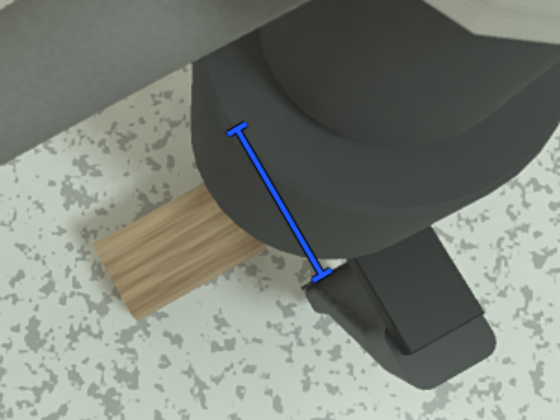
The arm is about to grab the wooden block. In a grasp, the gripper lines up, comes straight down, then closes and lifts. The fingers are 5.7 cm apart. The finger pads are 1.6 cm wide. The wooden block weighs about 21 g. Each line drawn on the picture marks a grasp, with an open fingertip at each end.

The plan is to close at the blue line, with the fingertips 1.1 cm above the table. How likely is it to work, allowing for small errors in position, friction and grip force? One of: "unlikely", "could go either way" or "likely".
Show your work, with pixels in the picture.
Open fingertips: (237, 129) and (322, 275)
Way in: clear.
Between the pads: nothing. They close 0.2 cm to the side of it.
Answer: unlikely
